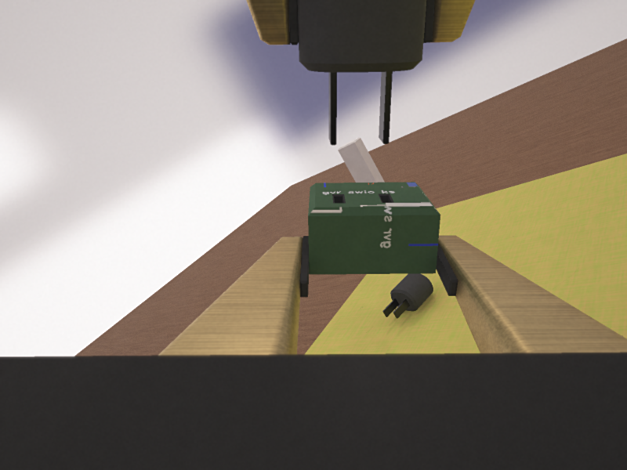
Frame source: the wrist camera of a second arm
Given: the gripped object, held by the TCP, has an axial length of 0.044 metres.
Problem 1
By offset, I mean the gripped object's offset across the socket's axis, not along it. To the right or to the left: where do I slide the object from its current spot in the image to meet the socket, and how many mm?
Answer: To the right, 1.4 mm

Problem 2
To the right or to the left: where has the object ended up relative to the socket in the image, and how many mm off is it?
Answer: To the left, 1.4 mm

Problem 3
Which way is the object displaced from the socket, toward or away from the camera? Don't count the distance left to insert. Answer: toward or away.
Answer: toward

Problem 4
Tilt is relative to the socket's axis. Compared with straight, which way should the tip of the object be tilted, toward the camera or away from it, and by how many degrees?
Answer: Toward the camera, 2°

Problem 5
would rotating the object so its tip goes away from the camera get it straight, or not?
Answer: no
